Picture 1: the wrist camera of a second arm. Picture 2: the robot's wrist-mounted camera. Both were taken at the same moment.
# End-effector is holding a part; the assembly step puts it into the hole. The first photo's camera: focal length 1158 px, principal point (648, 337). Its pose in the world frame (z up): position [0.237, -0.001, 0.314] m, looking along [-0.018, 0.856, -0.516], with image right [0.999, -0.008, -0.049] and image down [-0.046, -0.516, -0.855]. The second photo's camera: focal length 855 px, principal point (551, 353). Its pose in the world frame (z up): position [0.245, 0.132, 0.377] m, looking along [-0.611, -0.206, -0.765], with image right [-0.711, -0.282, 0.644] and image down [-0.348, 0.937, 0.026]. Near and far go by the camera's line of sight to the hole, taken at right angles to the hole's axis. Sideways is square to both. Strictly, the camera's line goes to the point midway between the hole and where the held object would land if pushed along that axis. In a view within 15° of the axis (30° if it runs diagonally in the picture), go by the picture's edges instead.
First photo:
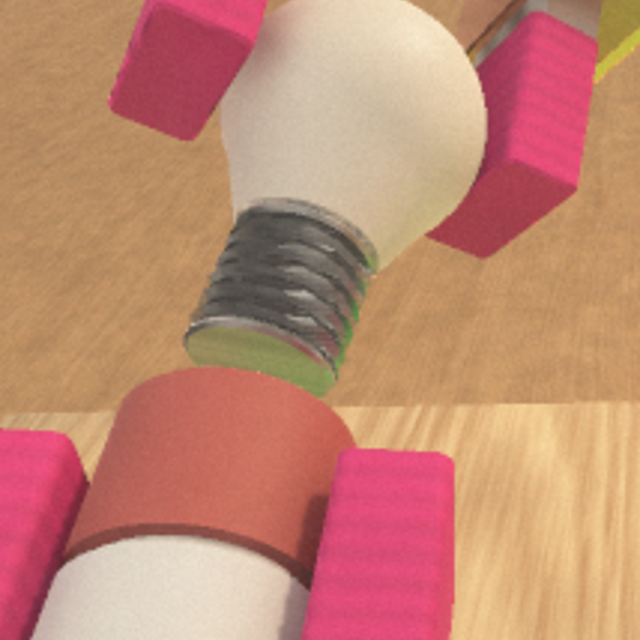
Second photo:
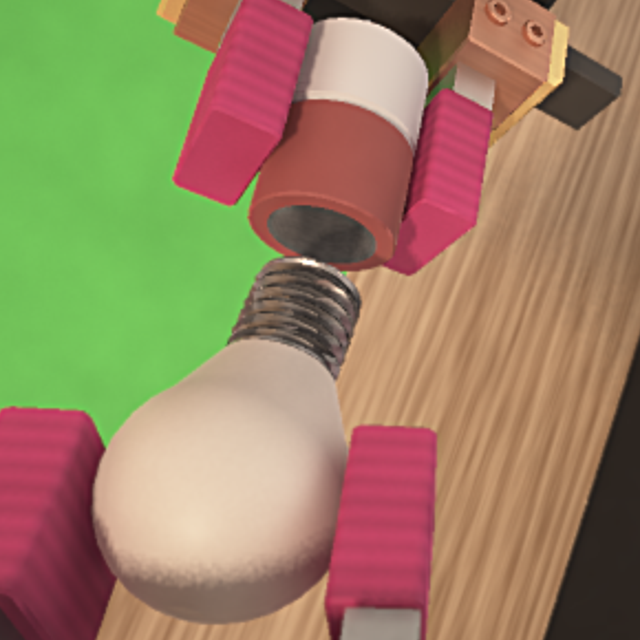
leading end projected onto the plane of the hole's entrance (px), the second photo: (323, 236)
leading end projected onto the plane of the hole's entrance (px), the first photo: (237, 440)

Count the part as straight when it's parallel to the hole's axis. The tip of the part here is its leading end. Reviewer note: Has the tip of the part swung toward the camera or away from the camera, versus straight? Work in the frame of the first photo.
The tip has swung 13° away from the camera.

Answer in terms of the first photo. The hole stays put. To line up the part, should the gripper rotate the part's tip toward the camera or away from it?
Rotate the tip 13° toward the camera.
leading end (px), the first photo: (257, 367)
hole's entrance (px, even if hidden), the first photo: (239, 441)
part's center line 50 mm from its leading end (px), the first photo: (386, 49)

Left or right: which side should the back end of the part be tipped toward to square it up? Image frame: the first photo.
Left

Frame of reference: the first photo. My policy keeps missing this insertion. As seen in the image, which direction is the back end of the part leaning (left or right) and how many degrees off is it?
Right, 6 degrees
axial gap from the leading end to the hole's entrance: 10 mm
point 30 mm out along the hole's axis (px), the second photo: (281, 408)
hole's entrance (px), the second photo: (322, 236)
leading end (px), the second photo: (311, 290)
